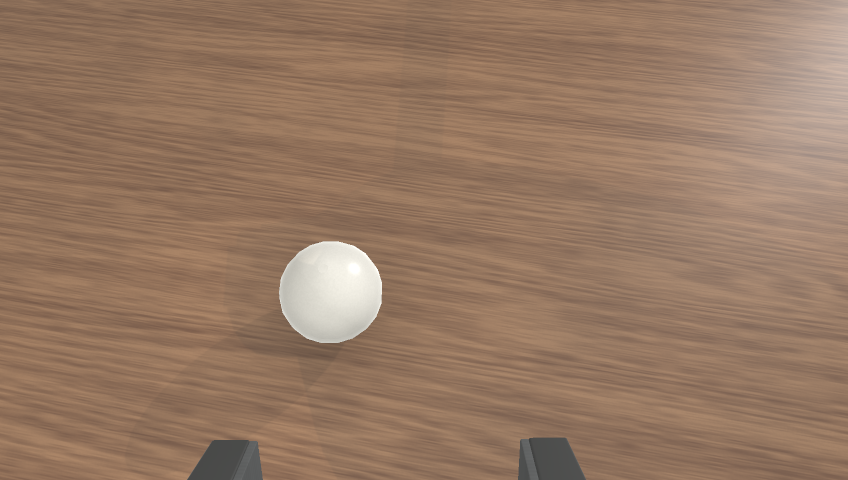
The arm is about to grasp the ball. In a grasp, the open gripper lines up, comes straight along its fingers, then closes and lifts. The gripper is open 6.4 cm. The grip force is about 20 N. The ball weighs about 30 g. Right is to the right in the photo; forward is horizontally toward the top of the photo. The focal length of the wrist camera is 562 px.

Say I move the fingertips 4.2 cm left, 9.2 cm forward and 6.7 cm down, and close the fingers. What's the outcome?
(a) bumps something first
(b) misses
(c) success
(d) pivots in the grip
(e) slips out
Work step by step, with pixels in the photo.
Open fingertips: (237, 268) and (384, 266)
Their height above the table: 3.7 cm
Way in: clear.
The fingers overlap it by 1.7 cm from their tips.
Width at the pads: 4.2 cm
Once gripped, the pads press on it about 20° from head-on.
Weight: about 30 g
Center of mass: (331, 291)
The pads can hold that.
Answer: c
